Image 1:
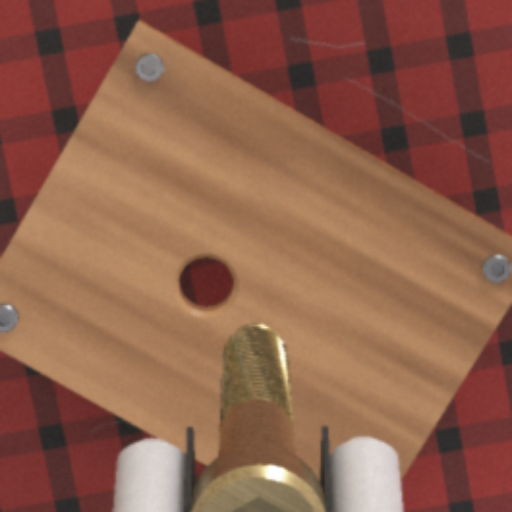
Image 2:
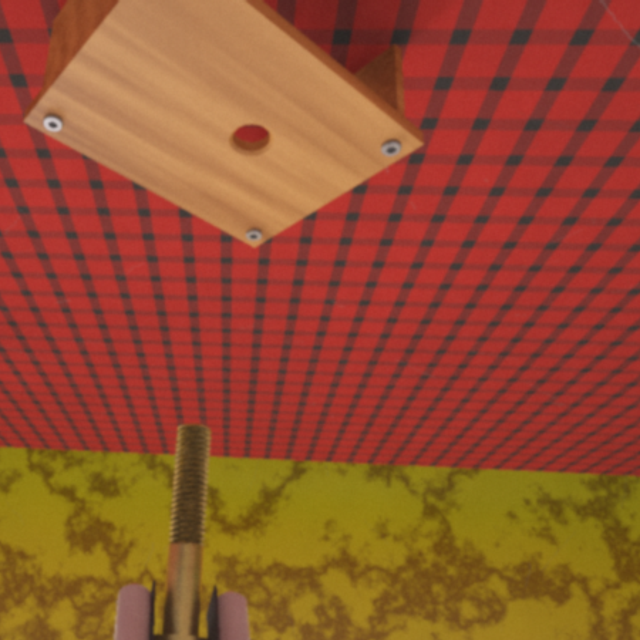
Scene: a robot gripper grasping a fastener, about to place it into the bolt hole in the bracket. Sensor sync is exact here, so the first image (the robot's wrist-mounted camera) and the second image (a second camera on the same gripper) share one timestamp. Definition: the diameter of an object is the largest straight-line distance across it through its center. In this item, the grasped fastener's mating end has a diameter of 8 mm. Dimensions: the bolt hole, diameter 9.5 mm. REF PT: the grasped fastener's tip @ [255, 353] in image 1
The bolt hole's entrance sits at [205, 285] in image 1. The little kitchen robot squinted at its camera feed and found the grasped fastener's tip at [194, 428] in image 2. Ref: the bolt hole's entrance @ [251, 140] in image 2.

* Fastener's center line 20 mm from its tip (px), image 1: [256, 410]
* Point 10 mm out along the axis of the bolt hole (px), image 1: [204, 301]
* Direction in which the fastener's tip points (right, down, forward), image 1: [-0.01, -0.14, 0.99]
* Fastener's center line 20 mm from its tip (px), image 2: [188, 514]
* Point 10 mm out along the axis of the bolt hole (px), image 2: [249, 173]
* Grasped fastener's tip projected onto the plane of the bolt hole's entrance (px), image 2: [211, 165]
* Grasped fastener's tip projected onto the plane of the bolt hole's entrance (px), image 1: [254, 221]
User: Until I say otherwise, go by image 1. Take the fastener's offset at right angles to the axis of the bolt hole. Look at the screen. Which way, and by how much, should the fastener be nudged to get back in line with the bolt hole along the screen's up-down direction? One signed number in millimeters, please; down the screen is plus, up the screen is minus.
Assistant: +11.2 mm
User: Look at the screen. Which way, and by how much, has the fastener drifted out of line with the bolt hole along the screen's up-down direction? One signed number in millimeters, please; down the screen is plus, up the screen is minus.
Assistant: -11.2 mm
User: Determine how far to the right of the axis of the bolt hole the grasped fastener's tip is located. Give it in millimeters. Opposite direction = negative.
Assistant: 8.3
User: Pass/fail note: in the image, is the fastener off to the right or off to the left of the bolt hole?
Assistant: Off to the right
